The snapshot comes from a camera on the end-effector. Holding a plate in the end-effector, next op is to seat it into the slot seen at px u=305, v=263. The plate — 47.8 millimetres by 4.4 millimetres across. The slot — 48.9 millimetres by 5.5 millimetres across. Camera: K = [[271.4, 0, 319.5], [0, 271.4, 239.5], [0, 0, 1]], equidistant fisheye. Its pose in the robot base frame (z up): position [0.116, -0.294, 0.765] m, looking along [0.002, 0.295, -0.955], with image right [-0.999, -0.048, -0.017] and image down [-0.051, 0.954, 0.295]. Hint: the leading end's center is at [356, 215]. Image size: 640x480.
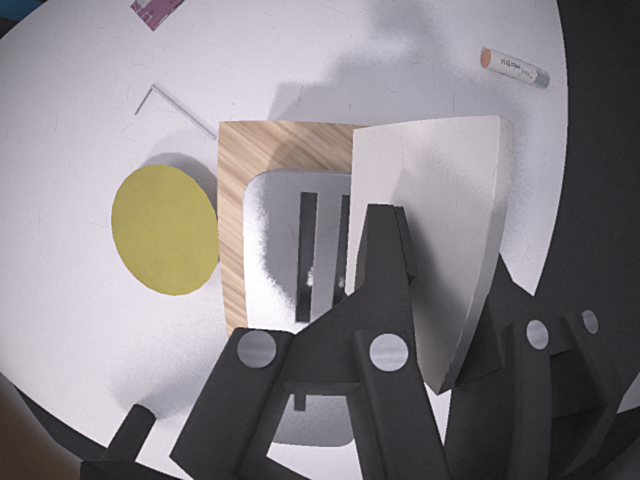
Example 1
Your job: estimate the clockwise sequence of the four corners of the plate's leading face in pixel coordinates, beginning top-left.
[353, 129], [367, 131], [357, 289], [344, 291]

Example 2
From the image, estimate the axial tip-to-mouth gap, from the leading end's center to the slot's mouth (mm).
11 mm

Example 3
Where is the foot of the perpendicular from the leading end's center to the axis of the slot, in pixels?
[303, 277]

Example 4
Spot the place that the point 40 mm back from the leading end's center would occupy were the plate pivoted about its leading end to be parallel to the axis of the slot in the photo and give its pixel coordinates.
[387, 273]

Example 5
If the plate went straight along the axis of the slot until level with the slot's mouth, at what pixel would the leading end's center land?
[352, 208]

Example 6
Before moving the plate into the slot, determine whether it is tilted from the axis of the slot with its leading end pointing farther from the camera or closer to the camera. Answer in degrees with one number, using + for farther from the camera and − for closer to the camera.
-2

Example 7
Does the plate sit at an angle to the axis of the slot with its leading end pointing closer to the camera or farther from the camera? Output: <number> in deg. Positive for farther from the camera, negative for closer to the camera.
-2

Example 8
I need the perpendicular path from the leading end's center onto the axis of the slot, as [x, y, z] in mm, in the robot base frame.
[14.5, 20.0, 0.0]

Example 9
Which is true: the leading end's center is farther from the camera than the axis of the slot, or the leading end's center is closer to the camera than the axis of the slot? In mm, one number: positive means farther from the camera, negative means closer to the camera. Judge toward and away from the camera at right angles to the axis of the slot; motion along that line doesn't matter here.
-18

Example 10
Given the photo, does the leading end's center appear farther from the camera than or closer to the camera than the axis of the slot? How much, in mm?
Closer, 18 mm

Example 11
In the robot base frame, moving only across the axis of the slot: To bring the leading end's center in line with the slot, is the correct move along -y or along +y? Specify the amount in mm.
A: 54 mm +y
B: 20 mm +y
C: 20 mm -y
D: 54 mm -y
B

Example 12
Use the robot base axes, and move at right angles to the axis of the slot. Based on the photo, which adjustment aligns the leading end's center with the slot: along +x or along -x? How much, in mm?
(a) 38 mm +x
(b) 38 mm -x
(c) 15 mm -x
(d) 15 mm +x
d

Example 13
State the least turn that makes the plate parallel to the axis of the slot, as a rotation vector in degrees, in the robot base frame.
[0, 19, 0]

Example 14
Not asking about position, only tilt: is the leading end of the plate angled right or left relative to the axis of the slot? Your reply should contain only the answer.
Left

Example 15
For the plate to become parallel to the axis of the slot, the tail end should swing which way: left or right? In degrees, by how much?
Left, 19 degrees

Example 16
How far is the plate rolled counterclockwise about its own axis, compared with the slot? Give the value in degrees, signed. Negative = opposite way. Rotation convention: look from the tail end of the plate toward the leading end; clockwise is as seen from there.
2

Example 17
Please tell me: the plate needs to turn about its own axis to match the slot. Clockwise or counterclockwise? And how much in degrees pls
Clockwise, 2 degrees
